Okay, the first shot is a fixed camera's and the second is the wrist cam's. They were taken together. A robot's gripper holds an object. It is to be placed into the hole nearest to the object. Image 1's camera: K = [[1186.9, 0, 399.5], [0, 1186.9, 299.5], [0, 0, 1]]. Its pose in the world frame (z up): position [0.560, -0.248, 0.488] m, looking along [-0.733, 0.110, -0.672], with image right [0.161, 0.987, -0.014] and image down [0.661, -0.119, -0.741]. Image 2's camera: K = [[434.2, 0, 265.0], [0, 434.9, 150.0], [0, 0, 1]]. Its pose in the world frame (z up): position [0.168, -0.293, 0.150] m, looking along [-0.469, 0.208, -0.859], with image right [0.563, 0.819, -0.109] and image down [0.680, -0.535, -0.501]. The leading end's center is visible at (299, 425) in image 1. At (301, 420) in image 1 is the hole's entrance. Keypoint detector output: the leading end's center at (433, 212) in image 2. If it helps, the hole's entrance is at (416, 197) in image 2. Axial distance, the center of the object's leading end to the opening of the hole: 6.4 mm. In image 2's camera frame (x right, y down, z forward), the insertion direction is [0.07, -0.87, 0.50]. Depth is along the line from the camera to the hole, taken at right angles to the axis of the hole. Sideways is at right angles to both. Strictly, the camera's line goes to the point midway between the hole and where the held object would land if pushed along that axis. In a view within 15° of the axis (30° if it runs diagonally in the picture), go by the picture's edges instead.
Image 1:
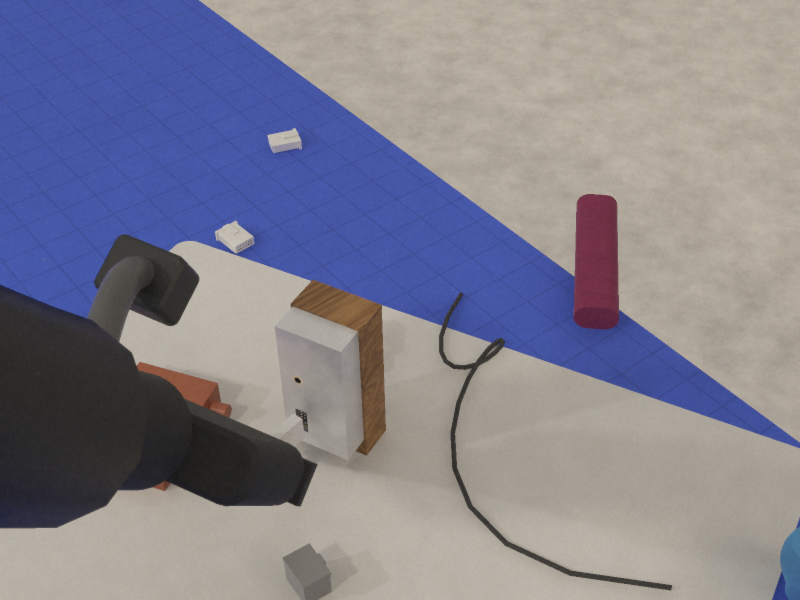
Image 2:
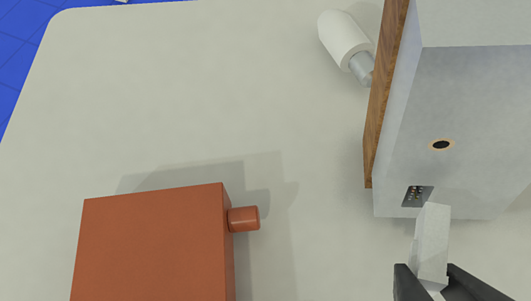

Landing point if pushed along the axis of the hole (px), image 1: (306, 417)
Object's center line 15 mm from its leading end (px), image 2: (427, 265)
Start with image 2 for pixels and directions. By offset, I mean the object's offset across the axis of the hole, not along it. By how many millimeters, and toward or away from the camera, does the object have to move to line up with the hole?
3 mm away from the camera.
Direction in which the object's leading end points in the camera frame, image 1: [0.64, -0.56, 0.53]
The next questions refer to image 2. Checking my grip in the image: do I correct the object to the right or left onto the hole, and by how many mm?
Left, 4 mm
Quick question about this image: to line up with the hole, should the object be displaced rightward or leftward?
It should be displaced leftward.
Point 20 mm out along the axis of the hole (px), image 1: (280, 446)
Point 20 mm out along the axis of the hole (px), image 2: (424, 265)
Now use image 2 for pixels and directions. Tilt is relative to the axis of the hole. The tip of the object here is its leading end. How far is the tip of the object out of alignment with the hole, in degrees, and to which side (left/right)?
11 degrees, right
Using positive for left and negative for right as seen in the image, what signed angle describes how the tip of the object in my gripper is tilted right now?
-11°
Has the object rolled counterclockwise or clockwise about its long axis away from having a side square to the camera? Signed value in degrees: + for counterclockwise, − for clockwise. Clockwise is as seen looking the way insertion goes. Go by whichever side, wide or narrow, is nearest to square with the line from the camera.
-10
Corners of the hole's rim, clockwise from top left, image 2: (409, 185), (435, 185), (423, 207), (400, 207)
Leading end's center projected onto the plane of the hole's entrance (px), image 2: (430, 191)
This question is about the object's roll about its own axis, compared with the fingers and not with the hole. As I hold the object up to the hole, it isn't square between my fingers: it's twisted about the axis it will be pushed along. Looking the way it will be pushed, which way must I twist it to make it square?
Clockwise
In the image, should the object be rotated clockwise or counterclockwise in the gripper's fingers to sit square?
clockwise
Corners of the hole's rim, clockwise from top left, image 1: (295, 408), (306, 412), (308, 432), (297, 428)
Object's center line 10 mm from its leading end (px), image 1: (285, 437)
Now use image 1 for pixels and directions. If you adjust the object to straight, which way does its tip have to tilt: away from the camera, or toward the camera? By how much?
Away from the camera, 8 degrees
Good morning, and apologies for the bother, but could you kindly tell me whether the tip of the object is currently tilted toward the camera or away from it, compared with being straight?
Toward
